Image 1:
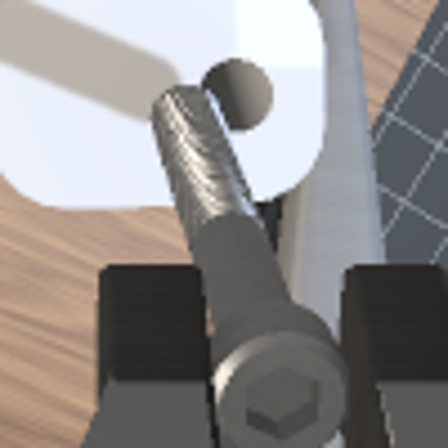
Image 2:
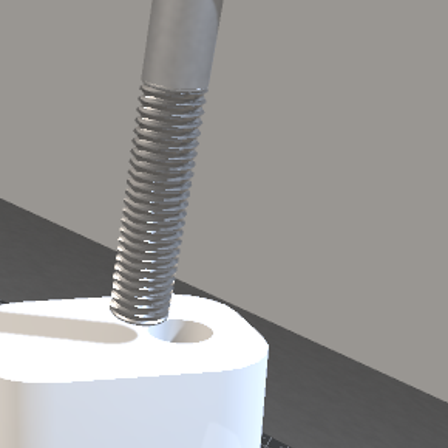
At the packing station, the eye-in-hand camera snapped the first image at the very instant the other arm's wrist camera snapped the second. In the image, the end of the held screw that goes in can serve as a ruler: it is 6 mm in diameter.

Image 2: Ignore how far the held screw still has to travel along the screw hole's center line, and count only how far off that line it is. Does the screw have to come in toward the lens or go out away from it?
out
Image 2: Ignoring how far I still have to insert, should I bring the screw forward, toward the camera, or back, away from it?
I should bring it back.
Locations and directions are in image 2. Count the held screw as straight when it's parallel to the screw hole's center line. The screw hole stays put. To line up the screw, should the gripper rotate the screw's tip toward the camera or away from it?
Rotate the tip 6° toward the camera.
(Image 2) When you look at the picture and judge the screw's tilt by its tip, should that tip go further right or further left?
The tip should go further right.
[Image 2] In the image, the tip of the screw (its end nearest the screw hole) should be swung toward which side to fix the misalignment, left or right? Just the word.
right
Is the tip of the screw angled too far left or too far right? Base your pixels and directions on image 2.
Too far left
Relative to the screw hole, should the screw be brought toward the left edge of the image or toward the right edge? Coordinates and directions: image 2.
It should be brought toward the right edge.
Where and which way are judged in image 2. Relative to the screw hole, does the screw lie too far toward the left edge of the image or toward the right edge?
It lies too far toward the left edge.
